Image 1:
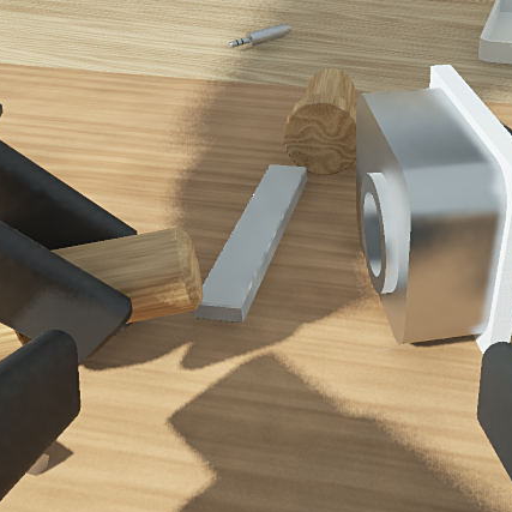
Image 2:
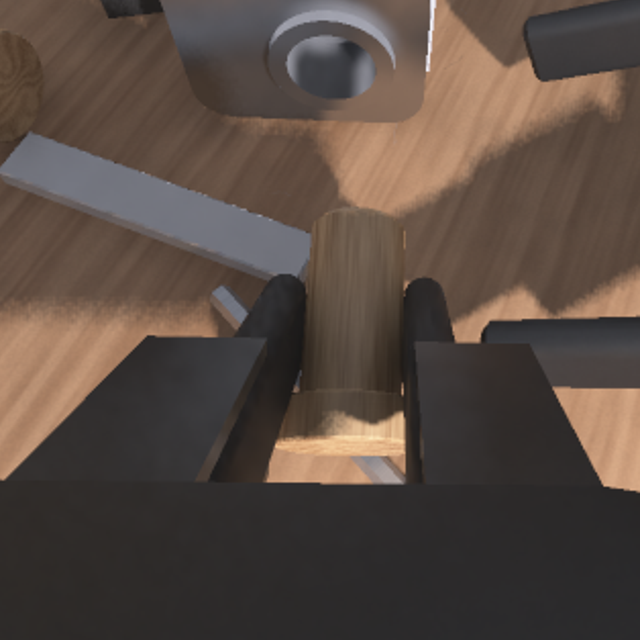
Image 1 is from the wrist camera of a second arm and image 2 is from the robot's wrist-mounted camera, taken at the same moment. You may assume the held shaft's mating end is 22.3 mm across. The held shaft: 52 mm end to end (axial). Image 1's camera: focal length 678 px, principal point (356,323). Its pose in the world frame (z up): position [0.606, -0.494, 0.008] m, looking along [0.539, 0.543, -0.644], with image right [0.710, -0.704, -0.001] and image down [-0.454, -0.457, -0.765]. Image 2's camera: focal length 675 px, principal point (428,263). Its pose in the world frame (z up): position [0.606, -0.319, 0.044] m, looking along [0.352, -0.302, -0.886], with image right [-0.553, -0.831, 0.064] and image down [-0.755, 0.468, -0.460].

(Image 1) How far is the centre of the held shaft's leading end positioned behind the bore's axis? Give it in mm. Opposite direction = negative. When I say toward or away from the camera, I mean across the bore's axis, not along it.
-10
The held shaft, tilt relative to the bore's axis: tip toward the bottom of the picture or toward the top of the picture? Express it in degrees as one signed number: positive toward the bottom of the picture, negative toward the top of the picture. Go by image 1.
-4
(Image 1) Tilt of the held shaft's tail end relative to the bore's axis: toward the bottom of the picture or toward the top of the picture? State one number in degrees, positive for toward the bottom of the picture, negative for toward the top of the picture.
4
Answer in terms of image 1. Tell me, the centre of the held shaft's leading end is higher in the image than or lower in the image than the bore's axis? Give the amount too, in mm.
4 mm lower
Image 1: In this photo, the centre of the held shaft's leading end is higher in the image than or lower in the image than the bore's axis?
lower
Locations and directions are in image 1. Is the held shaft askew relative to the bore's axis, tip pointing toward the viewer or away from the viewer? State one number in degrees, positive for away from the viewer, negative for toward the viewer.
-3
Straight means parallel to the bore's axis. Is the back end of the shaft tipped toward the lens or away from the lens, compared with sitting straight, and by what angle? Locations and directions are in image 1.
Away from the lens, 3°
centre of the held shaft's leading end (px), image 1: (194,267)
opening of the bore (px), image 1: (372,234)
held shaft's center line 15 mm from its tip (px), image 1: (138,278)
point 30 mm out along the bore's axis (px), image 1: (269,245)
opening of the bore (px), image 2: (331,69)
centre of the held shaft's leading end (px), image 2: (359,224)
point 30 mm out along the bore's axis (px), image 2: (324,158)
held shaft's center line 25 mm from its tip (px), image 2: (354,324)
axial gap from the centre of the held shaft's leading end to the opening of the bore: 51 mm
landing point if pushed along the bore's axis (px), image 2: (367,65)
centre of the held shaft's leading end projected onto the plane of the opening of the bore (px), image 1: (380,246)
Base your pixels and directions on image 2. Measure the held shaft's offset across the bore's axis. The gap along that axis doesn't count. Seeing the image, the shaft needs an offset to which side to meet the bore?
The left
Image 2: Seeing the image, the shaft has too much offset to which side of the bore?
The right
